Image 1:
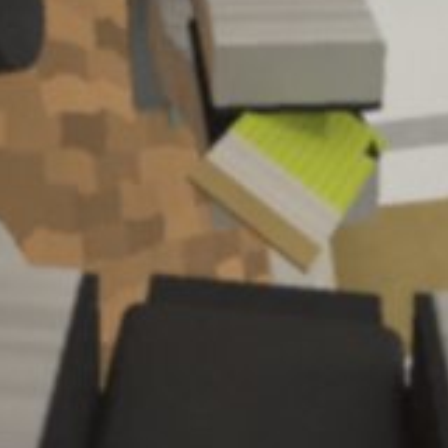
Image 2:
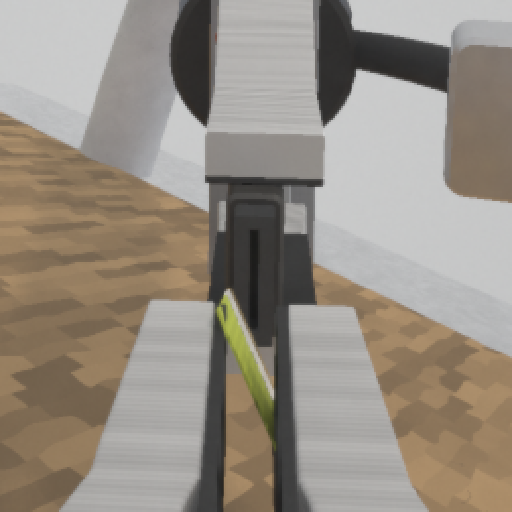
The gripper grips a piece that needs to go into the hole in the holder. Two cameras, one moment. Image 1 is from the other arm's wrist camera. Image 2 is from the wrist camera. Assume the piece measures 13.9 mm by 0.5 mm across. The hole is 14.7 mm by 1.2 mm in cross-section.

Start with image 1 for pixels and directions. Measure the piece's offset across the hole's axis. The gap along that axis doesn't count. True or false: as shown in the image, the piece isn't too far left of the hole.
False
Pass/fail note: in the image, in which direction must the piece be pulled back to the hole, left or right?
Right
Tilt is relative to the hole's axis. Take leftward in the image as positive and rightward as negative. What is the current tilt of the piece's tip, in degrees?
19°
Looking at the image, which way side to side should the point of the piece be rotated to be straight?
Right
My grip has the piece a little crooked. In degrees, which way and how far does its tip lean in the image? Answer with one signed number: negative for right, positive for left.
19°
